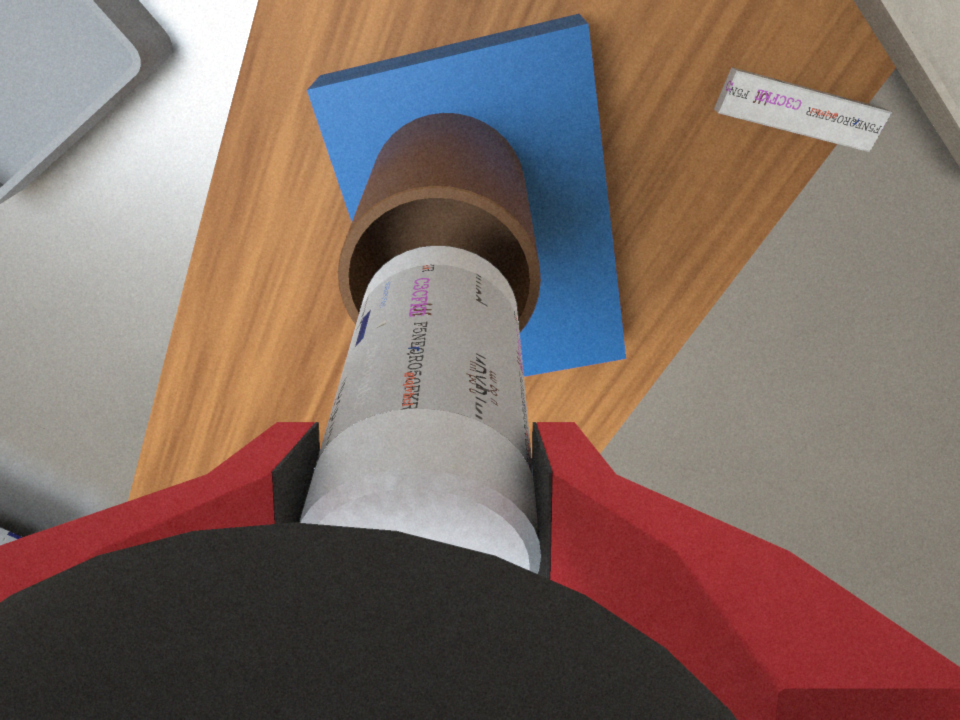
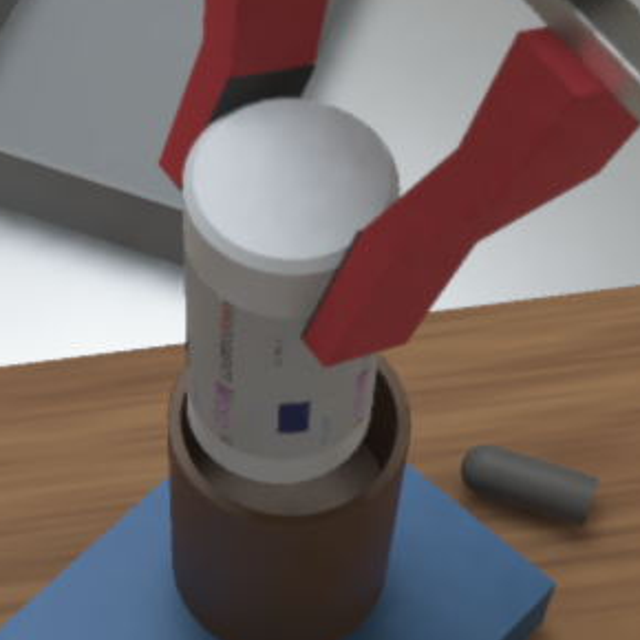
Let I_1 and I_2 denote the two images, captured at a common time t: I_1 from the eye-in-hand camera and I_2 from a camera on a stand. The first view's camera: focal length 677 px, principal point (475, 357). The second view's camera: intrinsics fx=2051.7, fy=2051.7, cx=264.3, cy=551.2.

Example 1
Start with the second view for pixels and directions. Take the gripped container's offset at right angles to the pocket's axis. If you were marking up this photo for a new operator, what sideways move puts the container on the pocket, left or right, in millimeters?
Right, 3 mm
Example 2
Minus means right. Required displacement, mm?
-3 mm
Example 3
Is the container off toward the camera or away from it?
toward
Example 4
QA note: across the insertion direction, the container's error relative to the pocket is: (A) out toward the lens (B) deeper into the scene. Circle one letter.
A
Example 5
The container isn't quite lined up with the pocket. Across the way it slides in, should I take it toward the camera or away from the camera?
away
